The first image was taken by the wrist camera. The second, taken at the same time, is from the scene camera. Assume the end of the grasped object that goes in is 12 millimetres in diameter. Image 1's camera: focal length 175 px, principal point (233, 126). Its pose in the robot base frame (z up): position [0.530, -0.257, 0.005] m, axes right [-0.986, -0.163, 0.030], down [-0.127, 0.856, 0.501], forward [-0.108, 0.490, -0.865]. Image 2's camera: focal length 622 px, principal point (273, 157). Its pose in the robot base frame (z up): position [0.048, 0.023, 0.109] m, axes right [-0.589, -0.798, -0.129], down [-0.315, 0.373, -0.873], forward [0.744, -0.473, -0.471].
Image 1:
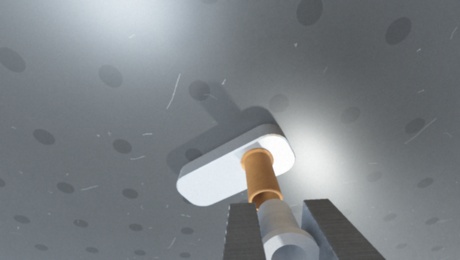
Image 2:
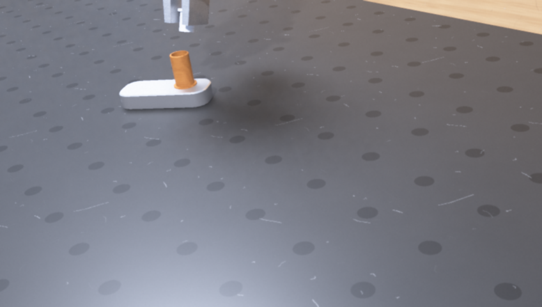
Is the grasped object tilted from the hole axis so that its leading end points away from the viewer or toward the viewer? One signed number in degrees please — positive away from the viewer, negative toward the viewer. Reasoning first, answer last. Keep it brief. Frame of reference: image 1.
If it were straight, the grasped object would be seen about 58° from end-on
It's seen about 38° from end-on
Its rear end leans 58 - 38 = 20° toward the viewer, so its leading end points away from the viewer
Answer: 20

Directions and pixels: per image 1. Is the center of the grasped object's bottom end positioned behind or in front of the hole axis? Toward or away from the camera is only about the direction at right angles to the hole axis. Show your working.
Image 1: leading end at (274, 214), hole at (265, 201)
Image 2: leading end at (186, 31), hole at (178, 53)
Let g be the gap along the axis, d the offset away from image 1's camera, and s the offset to the right in image 1
s ≈ 2.1 mm
In image 1 it looks 4.7 mm out along the axis: 0.81 g + 0.59 d - 0.01 s = 4.7
In image 2 it looks 16.6 mm out along the axis: 0.95 g - 0.22 d - 0.2 s = 16.6
Solving: g = 15.0 mm, d = -12.6 mm
Answer: In front
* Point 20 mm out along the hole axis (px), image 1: (276, 248)
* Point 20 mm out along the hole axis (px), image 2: (174, 30)
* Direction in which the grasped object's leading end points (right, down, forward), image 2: [-0.09, 0.97, 0.21]
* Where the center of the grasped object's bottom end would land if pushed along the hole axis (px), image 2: (190, 48)
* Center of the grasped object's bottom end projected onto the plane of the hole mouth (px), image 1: (266, 181)
